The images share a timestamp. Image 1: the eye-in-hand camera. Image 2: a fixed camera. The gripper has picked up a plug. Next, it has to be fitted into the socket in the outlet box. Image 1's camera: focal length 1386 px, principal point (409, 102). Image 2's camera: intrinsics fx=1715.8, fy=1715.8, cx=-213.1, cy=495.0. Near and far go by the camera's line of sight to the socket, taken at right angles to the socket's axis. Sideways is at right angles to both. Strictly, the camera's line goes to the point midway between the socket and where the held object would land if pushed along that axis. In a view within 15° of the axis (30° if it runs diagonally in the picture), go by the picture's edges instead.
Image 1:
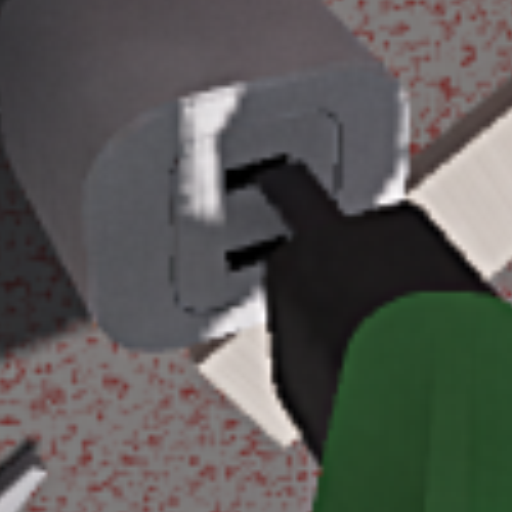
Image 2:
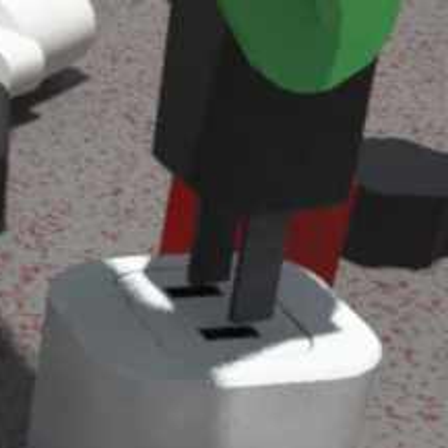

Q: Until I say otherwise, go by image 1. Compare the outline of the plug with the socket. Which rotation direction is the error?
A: Counterclockwise
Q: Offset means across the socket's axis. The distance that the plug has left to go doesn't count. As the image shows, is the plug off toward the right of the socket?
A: Yes
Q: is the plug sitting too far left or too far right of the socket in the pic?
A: too far right
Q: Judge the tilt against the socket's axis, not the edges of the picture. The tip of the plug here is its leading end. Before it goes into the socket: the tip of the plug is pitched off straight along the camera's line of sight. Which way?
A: Away from the lens
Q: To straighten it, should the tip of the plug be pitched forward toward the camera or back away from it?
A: The tip should be pitched forward toward the camera.
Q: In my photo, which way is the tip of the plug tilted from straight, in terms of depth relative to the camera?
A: Away from the camera
